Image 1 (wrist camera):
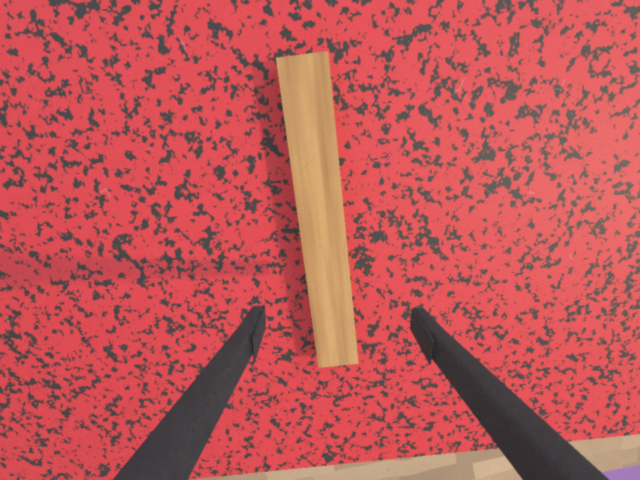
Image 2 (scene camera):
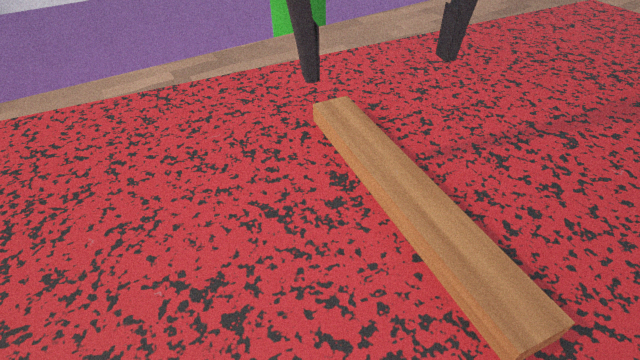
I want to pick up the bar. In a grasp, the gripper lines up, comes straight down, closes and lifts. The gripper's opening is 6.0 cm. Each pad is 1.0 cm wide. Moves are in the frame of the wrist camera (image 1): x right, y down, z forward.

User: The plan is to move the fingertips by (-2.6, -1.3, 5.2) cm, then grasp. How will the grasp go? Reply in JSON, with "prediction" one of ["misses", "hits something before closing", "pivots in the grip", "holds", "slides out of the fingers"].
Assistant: {"prediction": "hits something before closing"}

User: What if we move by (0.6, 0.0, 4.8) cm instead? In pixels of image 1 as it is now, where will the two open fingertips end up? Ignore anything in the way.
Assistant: (290, 295) and (395, 296)

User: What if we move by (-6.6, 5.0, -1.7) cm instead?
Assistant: (72, 469) and (241, 470)
